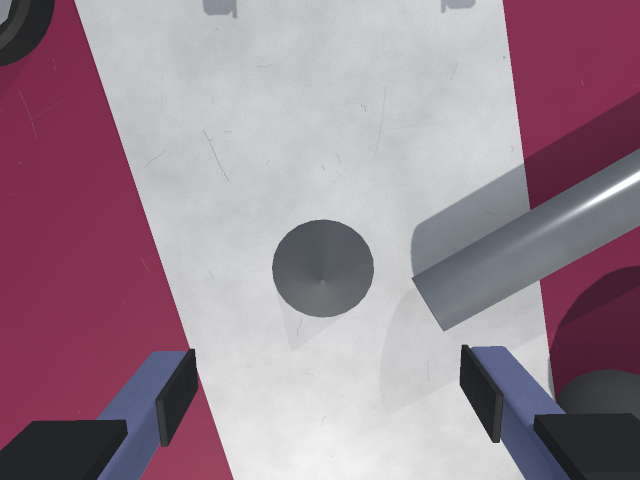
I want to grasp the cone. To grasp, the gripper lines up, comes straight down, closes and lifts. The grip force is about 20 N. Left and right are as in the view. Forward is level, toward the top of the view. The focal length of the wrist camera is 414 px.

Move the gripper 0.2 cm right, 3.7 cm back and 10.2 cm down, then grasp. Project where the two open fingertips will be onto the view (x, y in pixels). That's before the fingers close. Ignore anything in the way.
(253, 338) and (405, 335)

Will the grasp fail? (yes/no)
yes
